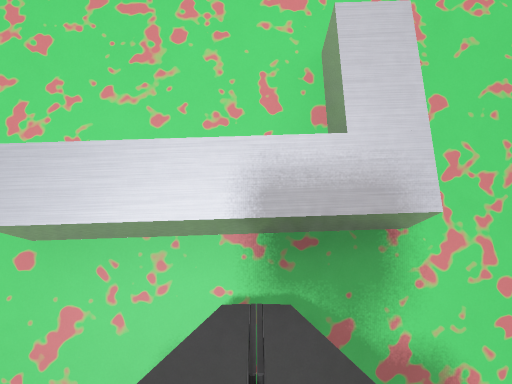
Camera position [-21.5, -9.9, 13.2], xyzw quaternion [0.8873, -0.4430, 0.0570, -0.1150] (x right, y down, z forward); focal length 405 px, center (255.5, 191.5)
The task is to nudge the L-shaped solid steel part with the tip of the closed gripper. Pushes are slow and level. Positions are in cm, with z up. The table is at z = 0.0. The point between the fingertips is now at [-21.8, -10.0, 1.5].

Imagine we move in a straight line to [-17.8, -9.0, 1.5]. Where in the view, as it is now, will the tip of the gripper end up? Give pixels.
[308, 177]

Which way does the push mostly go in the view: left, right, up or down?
up

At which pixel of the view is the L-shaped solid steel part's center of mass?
[257, 161]

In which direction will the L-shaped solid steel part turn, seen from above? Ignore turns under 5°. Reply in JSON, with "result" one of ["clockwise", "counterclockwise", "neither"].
{"result": "counterclockwise"}

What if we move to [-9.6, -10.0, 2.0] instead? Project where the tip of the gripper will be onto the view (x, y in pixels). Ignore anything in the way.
[479, 0]

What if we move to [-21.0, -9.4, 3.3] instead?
[252, 267]
